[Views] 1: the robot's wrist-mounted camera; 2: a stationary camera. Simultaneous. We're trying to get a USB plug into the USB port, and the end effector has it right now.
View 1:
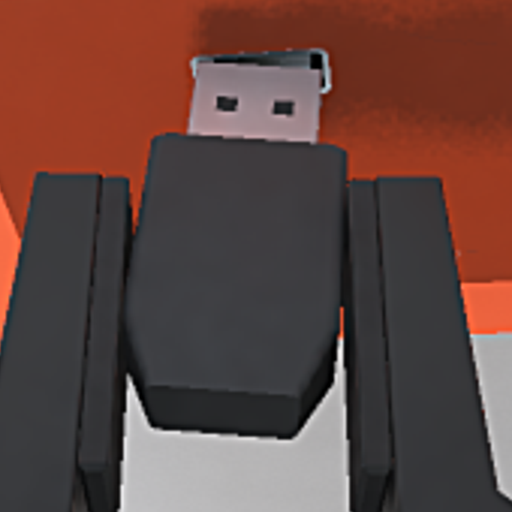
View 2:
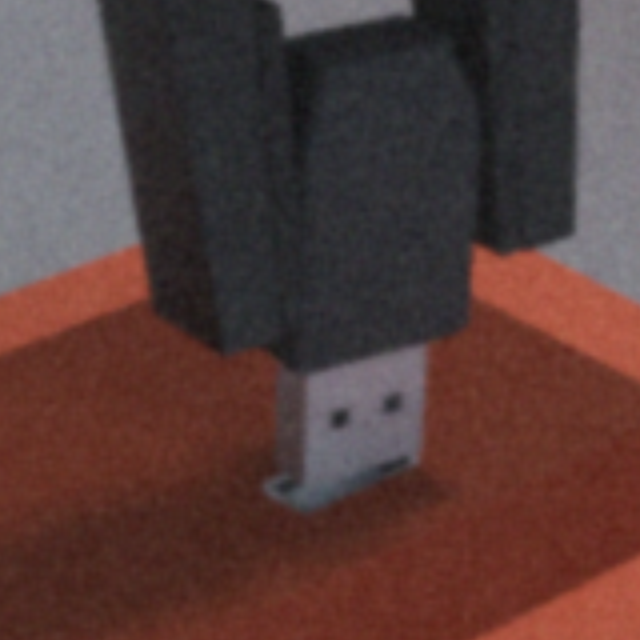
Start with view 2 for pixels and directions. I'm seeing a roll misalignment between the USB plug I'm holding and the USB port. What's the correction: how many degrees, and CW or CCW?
7.6° CCW

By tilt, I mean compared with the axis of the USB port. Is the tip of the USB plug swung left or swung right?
It's swung left.

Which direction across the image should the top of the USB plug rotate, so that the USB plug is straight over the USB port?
Left

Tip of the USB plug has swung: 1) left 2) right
1

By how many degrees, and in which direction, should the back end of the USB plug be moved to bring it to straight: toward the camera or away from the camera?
1.9°, toward the camera

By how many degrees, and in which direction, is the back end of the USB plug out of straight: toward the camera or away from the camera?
1.9°, away from the camera

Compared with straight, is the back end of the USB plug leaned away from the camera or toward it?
Away from the camera
